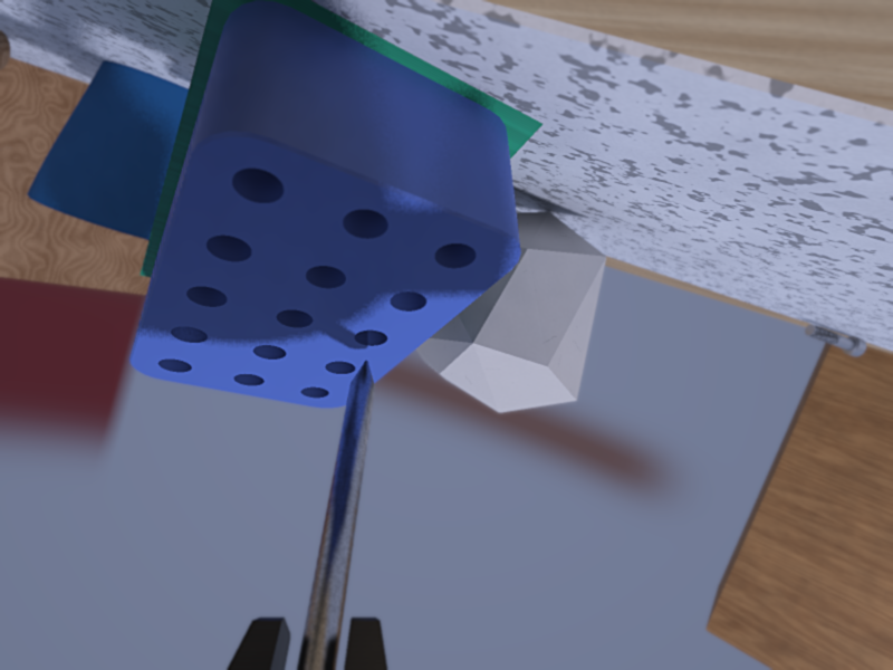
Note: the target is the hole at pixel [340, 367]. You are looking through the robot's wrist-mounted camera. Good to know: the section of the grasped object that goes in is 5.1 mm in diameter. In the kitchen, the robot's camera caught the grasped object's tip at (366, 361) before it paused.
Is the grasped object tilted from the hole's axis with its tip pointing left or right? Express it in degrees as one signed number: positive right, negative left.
5

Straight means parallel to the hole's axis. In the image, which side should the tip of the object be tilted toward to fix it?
Left

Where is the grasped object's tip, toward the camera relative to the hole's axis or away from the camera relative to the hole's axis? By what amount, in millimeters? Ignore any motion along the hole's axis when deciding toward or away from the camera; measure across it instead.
toward, 11 mm

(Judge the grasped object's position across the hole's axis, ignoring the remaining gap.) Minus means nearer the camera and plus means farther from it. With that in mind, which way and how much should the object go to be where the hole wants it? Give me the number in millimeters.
+11 mm

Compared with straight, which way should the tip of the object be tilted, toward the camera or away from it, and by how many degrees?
Toward the camera, 22°
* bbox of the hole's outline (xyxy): [325, 361, 355, 374]
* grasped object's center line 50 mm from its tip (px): (328, 592)
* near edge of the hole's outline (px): (340, 361)
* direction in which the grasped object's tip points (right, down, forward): [0.00, -0.63, 0.78]
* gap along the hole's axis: 3 mm
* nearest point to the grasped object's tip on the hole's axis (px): (339, 381)
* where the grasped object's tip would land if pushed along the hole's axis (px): (367, 347)
